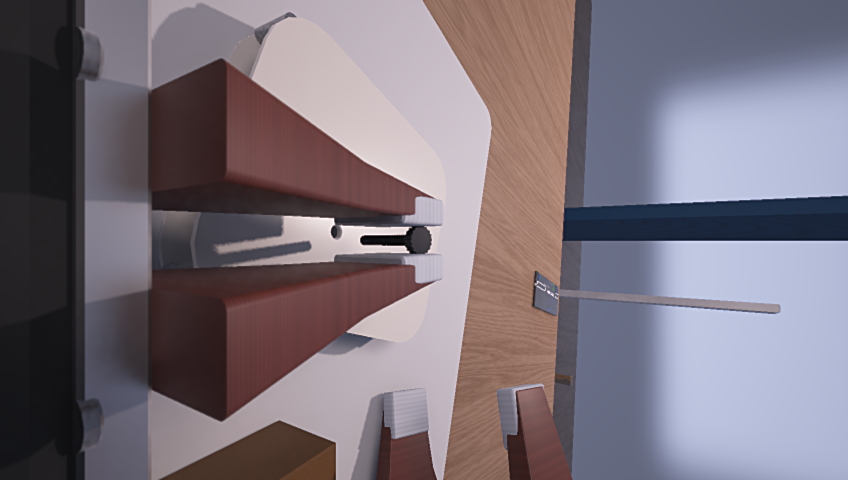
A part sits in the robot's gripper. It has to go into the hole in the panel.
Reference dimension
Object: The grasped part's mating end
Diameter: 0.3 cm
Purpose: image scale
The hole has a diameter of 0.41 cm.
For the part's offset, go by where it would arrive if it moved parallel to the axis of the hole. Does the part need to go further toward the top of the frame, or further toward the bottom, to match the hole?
Further toward the top
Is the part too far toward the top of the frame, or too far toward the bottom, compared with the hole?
Too far toward the bottom
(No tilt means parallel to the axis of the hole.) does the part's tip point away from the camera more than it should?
yes
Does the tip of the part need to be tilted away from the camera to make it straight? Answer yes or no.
no
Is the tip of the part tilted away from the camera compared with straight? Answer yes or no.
yes
